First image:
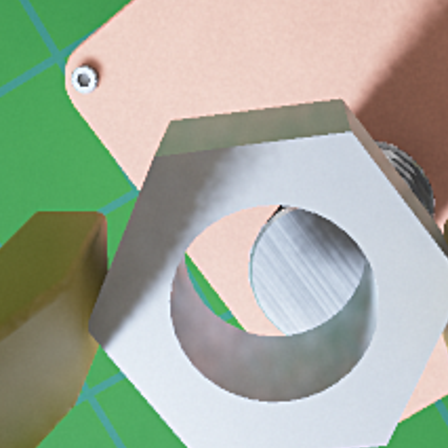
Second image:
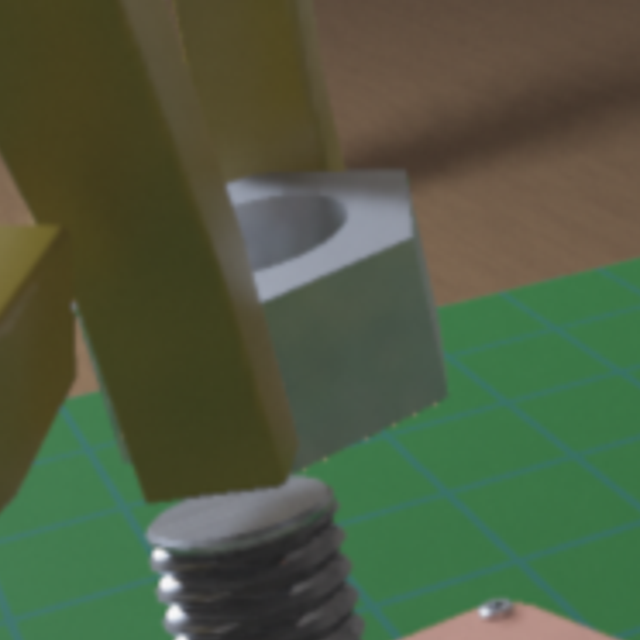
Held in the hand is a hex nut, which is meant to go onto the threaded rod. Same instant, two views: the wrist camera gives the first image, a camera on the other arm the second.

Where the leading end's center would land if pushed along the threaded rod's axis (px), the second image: [309, 486]
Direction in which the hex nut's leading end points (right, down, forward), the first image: [0.02, -0.27, 0.96]
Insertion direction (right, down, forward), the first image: [0.26, -0.28, 0.92]
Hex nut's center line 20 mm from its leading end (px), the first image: [274, 304]
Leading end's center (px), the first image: [275, 250]
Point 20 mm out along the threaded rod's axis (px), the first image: [292, 331]

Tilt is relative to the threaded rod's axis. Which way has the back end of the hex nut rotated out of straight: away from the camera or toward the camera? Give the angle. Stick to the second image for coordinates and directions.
Toward the camera, 14°

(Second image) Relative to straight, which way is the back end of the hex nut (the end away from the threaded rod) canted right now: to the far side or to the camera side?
Camera side
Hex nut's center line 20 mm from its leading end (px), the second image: [248, 238]
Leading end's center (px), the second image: [288, 388]
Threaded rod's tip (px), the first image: [324, 277]
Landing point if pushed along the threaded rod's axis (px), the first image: [296, 222]

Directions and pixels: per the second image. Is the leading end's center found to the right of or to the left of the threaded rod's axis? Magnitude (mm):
Right, 8.8 mm

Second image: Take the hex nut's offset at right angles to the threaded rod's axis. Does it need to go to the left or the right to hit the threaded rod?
left

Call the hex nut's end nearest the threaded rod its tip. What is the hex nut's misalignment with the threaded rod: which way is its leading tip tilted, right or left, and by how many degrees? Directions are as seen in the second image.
Right, 3 degrees

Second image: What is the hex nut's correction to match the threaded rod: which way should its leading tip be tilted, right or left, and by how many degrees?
Left, 3 degrees

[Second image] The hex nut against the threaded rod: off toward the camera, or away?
away
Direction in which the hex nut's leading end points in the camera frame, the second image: [0.22, 0.91, 0.35]
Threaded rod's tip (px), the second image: [239, 507]
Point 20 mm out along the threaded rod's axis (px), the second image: [203, 347]
